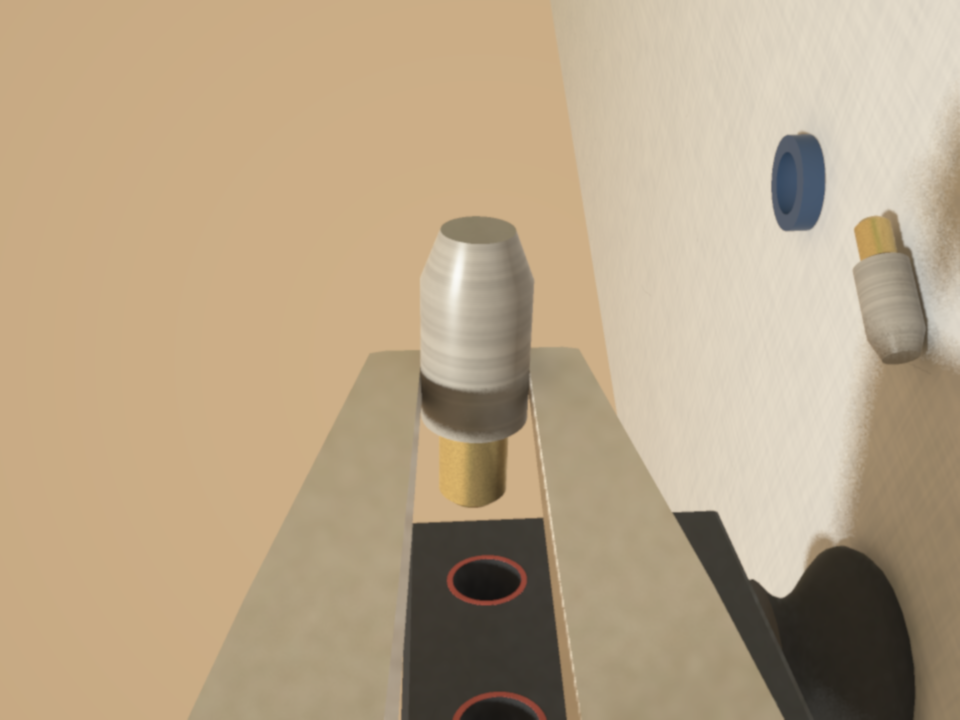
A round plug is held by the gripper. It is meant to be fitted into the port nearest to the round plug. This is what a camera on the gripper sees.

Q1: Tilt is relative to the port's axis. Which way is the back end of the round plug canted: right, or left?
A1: It's canted right.

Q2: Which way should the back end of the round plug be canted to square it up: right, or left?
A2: It should be canted left.

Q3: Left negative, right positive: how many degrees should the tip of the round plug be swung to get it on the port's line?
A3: 2°

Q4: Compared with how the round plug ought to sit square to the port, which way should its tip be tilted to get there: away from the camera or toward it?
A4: Toward it

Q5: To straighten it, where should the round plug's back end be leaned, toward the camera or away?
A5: It should be leaned away from the camera.

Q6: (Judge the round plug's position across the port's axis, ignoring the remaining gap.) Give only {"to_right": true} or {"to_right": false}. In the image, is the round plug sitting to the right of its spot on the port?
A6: {"to_right": false}

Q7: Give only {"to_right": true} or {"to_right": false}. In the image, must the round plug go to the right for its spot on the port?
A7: {"to_right": true}
